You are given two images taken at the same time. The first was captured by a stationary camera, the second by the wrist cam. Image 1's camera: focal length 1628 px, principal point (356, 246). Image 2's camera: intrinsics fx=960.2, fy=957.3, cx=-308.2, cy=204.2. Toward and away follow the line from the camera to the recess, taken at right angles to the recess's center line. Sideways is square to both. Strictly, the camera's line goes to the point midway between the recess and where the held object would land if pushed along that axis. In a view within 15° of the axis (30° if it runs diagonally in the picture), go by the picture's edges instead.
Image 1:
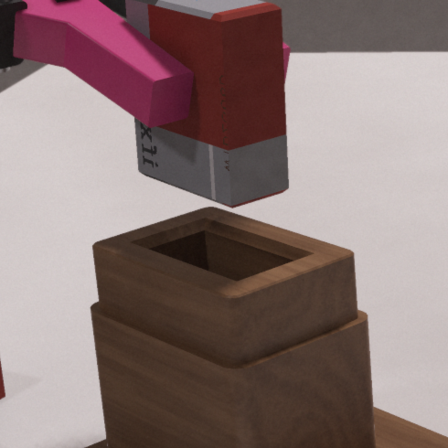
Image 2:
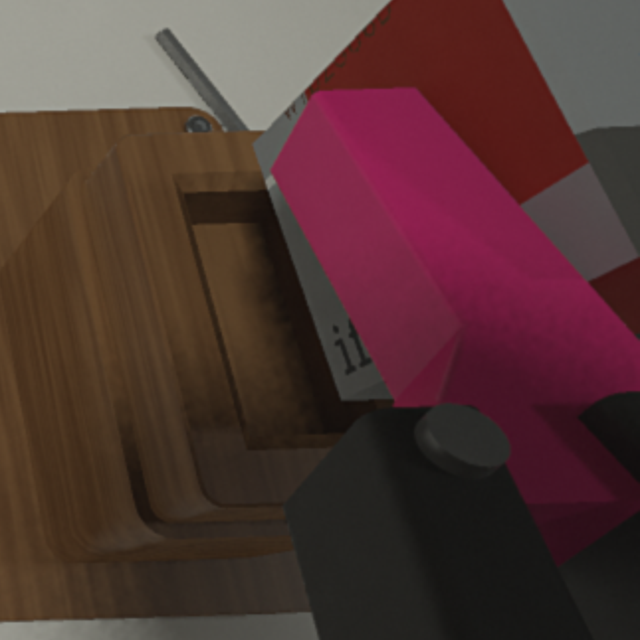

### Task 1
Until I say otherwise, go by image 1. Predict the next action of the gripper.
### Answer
It's lined up and straight, so slide it straight in.
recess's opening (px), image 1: (220, 247)
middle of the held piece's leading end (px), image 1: (212, 184)
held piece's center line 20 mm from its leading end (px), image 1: (207, 91)
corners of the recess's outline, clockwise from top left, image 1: (142, 241), (203, 221), (301, 253), (238, 276)
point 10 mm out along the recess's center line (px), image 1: (216, 202)
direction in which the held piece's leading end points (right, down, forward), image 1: [0.02, 0.93, 0.36]
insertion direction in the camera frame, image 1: [0.06, 0.94, 0.34]
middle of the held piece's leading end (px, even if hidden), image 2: (355, 264)
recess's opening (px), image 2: (286, 300)
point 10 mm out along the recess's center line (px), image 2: (333, 272)
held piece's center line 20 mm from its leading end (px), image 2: (477, 180)
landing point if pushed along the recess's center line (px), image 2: (288, 304)
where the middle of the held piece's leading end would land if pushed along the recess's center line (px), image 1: (218, 247)
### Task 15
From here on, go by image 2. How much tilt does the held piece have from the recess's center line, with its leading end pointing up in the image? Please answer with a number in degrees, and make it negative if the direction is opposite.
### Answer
-2
